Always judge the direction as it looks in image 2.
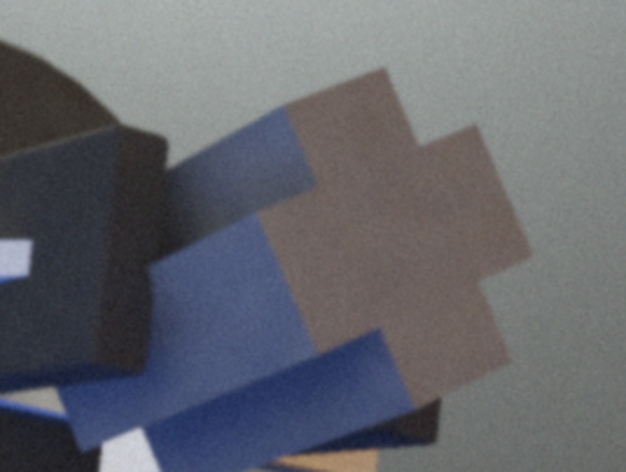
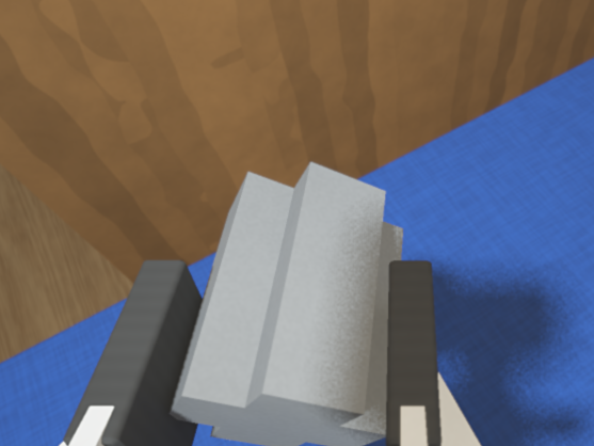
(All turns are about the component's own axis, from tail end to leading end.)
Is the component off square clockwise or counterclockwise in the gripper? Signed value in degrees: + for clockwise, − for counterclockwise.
+29
